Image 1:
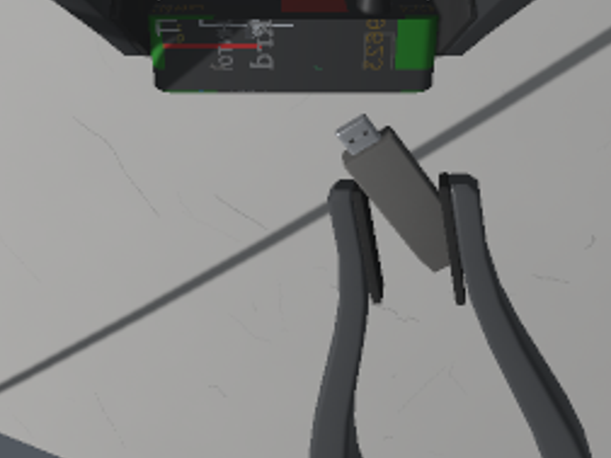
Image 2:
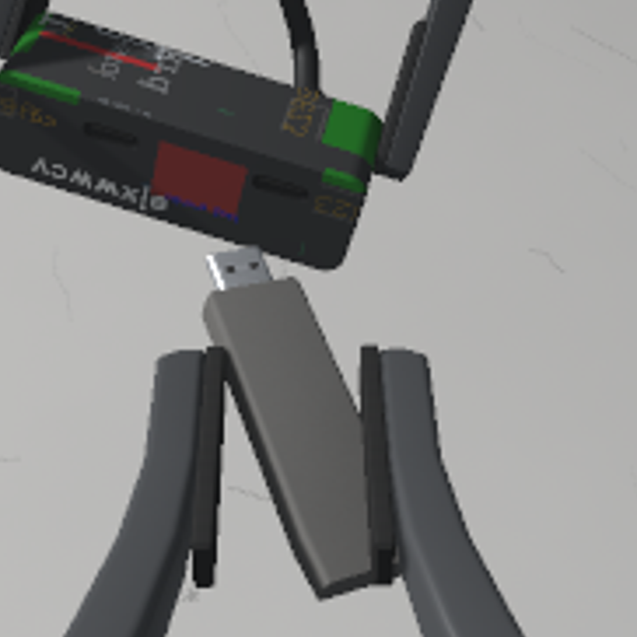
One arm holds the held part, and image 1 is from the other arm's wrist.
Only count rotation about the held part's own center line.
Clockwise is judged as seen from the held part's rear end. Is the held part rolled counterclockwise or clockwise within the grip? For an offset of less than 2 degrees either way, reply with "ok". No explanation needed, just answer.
clockwise

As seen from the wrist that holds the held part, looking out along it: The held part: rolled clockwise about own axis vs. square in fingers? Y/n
yes

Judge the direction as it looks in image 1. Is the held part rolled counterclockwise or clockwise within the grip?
counterclockwise
